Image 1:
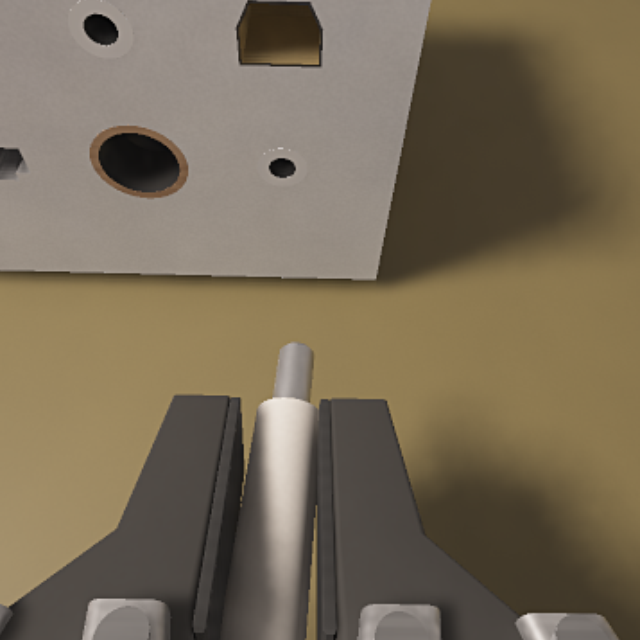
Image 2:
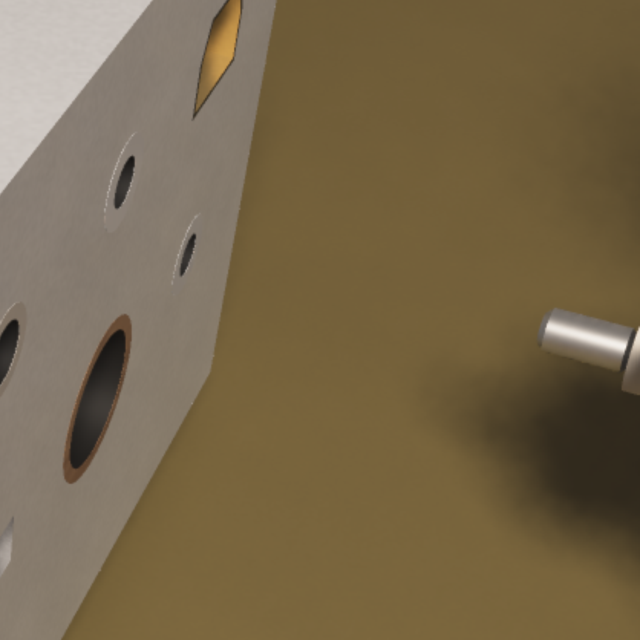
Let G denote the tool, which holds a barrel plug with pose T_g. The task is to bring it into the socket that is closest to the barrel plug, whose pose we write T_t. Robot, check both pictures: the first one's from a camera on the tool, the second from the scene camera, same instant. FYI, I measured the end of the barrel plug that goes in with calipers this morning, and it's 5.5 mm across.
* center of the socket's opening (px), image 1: (282, 168)
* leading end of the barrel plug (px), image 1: (297, 349)
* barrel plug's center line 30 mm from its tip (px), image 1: (271, 566)
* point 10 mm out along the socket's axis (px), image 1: (280, 202)
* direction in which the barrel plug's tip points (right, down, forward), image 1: [0.09, -0.68, 0.72]
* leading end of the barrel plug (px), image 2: (541, 327)
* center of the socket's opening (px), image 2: (187, 254)
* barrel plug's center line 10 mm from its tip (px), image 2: (625, 350)
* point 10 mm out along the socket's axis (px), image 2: (262, 278)
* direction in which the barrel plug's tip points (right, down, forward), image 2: [-0.88, -0.29, 0.37]
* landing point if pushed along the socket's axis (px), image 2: (201, 223)
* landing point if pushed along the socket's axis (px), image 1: (303, 161)

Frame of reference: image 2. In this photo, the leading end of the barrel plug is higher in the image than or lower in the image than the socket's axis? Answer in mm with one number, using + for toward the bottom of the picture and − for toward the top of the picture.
-4.3

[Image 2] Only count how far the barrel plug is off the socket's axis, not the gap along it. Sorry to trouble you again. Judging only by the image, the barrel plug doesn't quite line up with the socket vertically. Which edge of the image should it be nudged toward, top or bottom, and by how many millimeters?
Bottom, 4.3 mm

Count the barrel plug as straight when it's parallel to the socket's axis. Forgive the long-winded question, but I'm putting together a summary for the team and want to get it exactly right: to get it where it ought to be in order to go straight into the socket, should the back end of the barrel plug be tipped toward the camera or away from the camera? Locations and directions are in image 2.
Away

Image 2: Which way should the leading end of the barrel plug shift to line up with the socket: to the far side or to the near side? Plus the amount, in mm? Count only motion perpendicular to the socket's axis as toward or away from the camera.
near side, 2.4 mm

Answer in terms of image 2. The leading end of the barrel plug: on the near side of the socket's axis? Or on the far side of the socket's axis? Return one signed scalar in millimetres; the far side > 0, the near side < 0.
2.4

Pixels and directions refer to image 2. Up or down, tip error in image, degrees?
Down 2°

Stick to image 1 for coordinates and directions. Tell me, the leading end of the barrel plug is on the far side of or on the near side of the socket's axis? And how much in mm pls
near side, 2.1 mm

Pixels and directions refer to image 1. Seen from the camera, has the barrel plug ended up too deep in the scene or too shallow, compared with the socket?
Too shallow

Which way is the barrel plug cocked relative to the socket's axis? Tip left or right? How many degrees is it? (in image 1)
right, 5 degrees

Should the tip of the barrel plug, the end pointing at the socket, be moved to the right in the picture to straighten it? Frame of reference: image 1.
No
